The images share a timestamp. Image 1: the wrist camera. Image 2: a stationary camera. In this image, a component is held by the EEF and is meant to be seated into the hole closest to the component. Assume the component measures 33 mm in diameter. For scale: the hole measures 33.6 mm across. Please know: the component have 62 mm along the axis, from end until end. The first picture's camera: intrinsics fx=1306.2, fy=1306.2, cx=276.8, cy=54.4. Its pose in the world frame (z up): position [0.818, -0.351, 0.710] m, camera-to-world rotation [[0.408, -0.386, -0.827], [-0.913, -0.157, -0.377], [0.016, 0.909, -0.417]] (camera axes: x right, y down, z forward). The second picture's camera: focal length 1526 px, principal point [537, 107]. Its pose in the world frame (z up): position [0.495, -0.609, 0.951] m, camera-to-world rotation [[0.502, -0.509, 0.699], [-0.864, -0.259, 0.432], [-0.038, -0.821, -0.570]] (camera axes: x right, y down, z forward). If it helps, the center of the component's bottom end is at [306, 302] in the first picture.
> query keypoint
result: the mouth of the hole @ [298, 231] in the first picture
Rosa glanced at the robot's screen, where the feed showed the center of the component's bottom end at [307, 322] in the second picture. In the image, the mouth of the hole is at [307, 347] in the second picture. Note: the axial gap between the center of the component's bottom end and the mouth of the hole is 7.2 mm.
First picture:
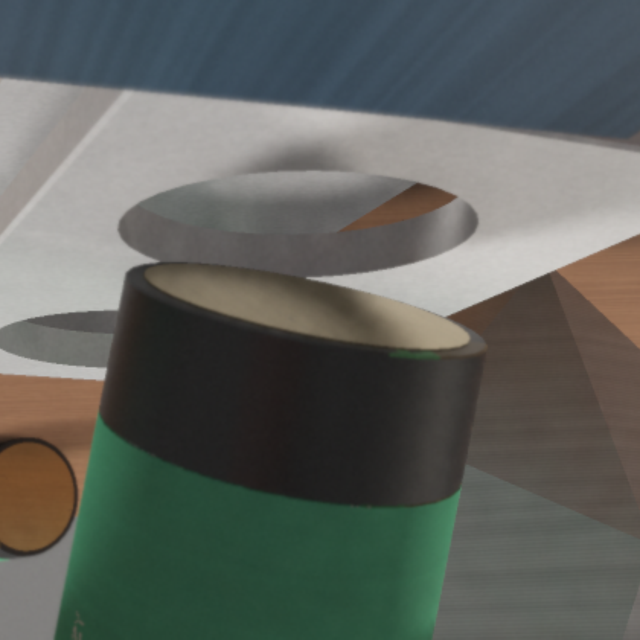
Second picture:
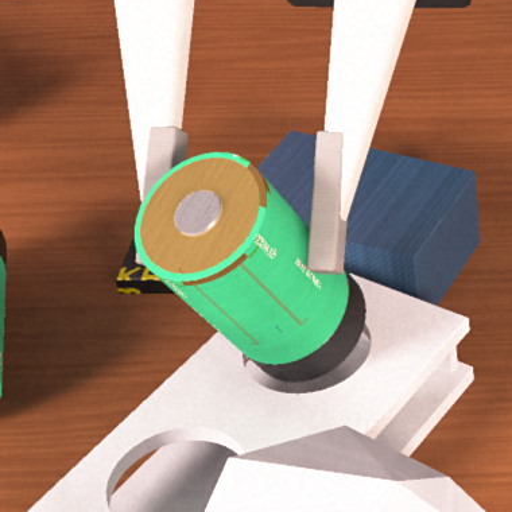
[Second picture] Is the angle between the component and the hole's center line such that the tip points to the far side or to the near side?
Far side
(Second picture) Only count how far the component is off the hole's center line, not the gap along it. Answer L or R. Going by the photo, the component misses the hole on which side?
R
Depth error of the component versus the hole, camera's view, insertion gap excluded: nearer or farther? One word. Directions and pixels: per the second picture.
farther
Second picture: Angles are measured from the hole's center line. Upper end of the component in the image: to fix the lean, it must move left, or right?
right
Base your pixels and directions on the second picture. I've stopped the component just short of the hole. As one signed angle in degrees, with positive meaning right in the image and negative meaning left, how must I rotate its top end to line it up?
19°
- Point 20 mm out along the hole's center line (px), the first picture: [303, 452]
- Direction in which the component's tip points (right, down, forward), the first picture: [0.19, -0.98, 0.02]
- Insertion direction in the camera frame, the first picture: [-0.02, -0.91, 0.42]
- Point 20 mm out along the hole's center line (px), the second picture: [297, 289]
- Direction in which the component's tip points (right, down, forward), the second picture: [0.28, 0.52, 0.81]
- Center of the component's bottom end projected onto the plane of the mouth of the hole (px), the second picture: [310, 343]
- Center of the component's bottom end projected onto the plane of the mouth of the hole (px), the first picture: [304, 226]
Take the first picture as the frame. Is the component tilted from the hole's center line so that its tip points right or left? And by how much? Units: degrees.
12 degrees right
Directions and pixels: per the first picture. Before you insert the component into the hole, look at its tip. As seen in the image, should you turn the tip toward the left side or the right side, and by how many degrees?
The left side, 12 degrees
